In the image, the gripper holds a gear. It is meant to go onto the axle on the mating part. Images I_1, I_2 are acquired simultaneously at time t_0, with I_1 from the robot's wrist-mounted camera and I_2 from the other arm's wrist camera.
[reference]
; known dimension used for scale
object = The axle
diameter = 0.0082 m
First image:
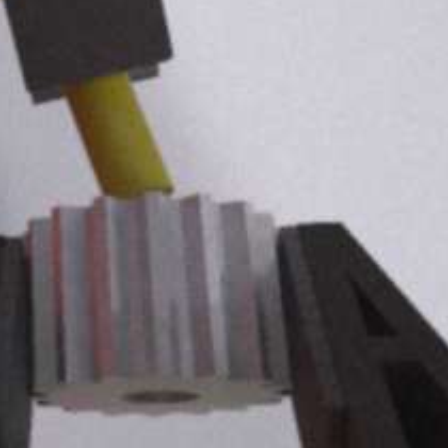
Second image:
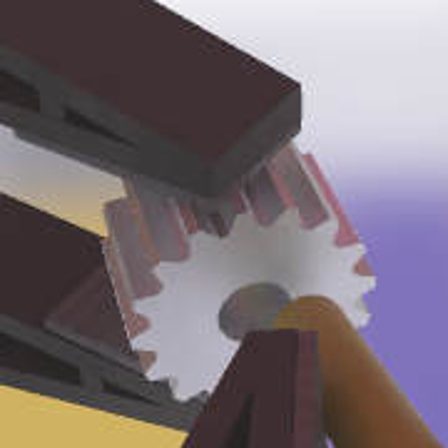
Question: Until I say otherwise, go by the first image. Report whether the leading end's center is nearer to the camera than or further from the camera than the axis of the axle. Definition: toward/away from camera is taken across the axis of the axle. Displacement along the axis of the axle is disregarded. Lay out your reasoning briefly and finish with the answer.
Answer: The first image: leading end at (148, 230), axle at (141, 200)
The second image: leading end at (255, 312), axle at (309, 330)
Let g be the gap along the axis, d the offset away from the first image's camera, and s the offset to the right in the first image
s ≈ -0.6 mm
In the first image it looks 3.3 mm out along the axis: 0.96 g + 0.28 d = 3.3
In the second image it looks -4.0 mm across the axis (right is positive): 0.87 d - 0.48 s = -4.0
Solving: g = 4.9 mm, d = -4.9 mm
Final answer: nearer

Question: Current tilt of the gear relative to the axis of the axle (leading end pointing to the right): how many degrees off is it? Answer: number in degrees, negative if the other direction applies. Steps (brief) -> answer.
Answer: Leading end at (148, 230)
10 mm back along its center line: (154, 321)
If it were straight, that would be at (181, 316)
The difference has a component of 27.1 px to the left
At about 9.27 px/mm, that's 27.1 / 9.27 = 2.9 mm
Its tail end leans asin(2.9 / 10) = 17° that way, so its leading end points to the right
Final answer: 17

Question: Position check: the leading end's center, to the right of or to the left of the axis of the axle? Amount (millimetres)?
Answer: left, 0.6 mm
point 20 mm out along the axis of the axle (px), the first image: (207, 367)
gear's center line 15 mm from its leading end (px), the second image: (220, 231)
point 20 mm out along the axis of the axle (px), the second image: (264, 261)
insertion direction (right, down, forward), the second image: [0.19, 0.21, -0.96]
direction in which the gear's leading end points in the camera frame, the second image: [0.24, 0.49, -0.84]
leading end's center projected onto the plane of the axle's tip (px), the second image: (265, 331)
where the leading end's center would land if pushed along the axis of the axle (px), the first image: (132, 191)

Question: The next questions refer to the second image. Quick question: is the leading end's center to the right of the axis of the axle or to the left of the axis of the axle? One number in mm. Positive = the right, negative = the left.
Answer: -4.9
